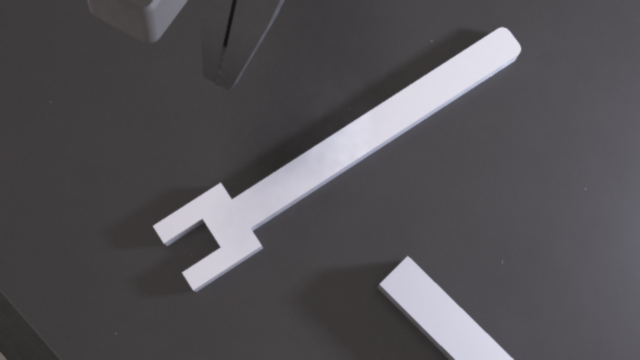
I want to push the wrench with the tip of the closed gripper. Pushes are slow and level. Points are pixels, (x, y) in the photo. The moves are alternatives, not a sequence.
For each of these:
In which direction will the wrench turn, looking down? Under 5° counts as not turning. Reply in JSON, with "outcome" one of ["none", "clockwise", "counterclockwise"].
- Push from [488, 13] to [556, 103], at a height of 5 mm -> {"outcome": "clockwise"}
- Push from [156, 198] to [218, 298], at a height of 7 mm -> {"outcome": "counterclockwise"}
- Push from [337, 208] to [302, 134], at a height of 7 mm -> {"outcome": "clockwise"}
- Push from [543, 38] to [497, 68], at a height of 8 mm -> {"outcome": "none"}
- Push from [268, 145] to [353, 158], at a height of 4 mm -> {"outcome": "none"}
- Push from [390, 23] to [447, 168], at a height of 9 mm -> {"outcome": "clockwise"}
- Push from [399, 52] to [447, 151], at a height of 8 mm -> {"outcome": "clockwise"}
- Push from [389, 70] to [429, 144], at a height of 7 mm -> {"outcome": "clockwise"}
